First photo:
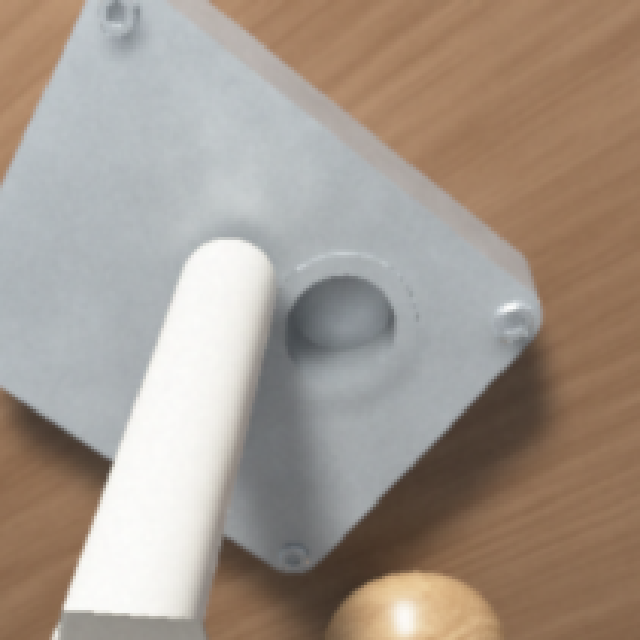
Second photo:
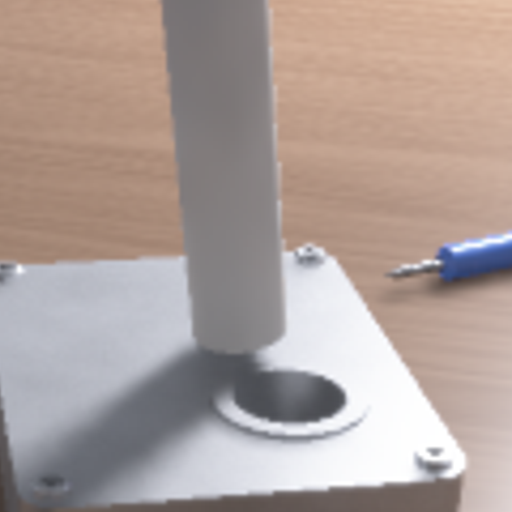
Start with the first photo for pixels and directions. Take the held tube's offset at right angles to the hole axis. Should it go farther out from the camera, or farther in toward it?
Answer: Farther out from the camera, 5.2 mm.
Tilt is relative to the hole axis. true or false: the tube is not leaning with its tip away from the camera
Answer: true
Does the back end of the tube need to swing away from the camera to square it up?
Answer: No
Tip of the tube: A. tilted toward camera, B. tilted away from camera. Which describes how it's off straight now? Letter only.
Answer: A
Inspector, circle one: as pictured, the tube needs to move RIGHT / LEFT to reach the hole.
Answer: Right
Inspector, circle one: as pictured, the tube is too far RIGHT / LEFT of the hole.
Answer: Left
